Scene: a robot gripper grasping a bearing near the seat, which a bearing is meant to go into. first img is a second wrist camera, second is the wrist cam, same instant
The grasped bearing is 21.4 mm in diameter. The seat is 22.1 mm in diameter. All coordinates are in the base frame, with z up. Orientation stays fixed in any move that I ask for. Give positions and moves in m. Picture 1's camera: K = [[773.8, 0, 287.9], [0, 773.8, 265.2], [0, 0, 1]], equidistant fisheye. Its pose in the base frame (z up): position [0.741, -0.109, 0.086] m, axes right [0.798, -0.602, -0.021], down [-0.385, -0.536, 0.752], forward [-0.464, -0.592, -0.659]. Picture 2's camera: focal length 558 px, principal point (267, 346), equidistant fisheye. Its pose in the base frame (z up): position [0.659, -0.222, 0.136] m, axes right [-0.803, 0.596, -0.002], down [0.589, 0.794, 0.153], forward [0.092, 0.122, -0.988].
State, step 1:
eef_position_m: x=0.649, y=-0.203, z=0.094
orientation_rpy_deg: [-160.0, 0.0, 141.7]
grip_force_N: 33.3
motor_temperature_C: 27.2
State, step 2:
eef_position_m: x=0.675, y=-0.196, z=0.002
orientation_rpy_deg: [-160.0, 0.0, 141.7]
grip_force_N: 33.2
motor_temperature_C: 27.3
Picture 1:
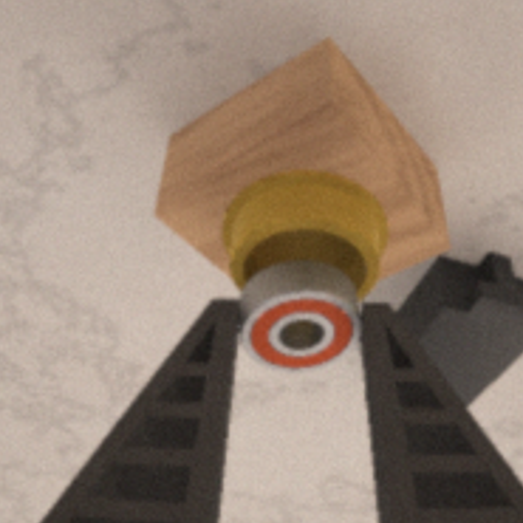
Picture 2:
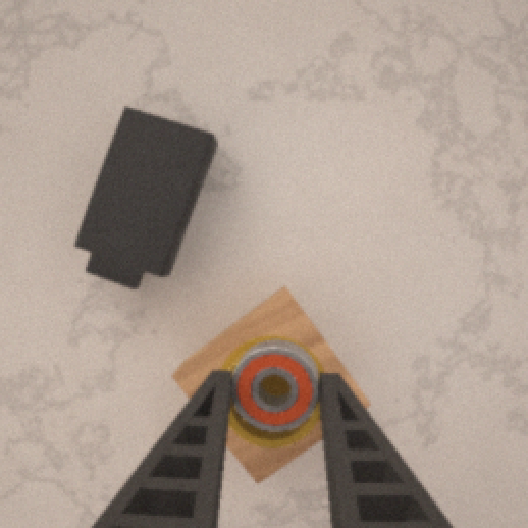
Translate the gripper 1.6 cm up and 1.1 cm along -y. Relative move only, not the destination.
x=0.000, y=-0.011, z=0.016

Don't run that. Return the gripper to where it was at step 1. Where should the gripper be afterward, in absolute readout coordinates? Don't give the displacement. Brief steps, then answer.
Now at x=0.675, y=-0.196, z=0.002
Move by x=-0.026, y=-0.007, z=0.092
x: 0.675 - 0.026 = 0.649
y: -0.196 - 0.007 = -0.203
z: 0.002 + 0.092 = 0.094
Final answer: x=0.649, y=-0.203, z=0.094

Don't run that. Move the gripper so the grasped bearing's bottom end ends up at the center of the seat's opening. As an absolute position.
x=0.679, y=-0.192, z=-0.001

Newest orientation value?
[-160.0, 0.0, 141.7]
